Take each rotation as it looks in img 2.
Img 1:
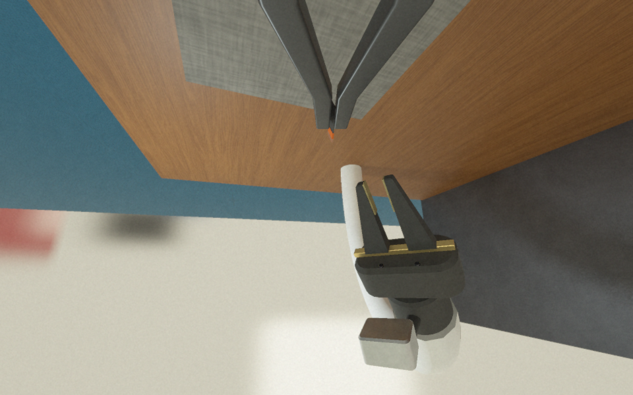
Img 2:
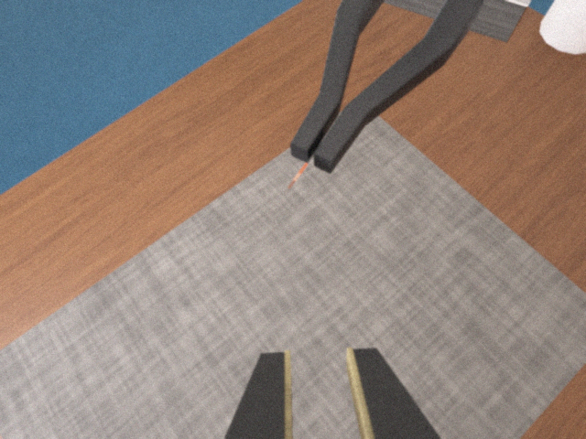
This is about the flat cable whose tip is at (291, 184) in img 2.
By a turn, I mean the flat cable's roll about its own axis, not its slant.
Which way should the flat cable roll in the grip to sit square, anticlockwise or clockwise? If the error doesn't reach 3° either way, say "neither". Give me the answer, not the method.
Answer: anticlockwise
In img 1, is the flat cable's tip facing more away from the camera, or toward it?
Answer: away
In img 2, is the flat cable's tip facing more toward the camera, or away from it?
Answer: toward
